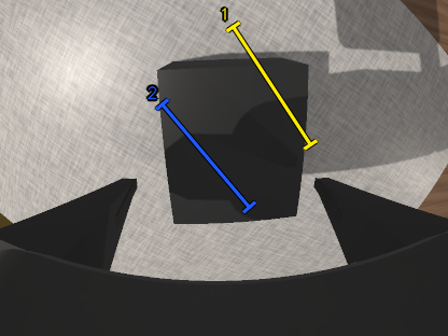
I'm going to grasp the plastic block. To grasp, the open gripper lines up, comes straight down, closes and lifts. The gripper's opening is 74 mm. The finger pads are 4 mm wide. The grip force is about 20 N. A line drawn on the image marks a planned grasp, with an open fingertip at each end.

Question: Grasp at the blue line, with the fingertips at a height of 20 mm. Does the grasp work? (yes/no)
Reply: no
